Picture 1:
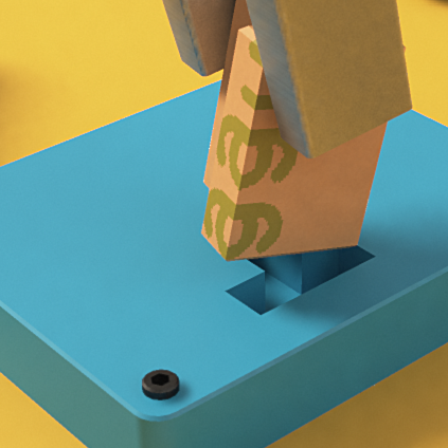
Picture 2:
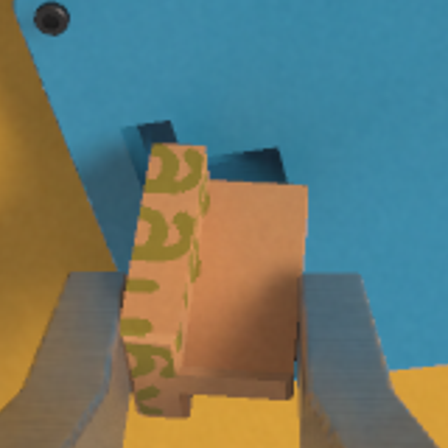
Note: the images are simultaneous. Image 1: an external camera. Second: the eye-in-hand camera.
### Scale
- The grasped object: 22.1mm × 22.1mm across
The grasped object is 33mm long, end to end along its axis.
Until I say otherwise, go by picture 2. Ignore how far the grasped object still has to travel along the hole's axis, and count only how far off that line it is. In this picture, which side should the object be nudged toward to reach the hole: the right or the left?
It should be nudged toward the left.
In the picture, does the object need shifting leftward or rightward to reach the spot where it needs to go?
It needs shifting leftward.
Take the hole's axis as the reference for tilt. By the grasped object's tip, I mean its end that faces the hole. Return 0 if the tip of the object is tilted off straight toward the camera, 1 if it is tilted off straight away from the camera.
0
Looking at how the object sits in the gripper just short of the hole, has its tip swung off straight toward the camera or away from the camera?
Its tip has swung 12° toward the camera.
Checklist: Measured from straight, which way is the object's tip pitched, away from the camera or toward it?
The tip is pitched 12° toward the camera.
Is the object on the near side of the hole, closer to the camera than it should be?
Yes
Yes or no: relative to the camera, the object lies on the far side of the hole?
No
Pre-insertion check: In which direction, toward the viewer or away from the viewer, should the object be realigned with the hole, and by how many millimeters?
Away from the viewer, 0.6 mm
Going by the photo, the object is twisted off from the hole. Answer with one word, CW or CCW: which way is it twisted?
CW
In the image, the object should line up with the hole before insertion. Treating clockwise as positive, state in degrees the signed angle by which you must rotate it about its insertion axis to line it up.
-12°
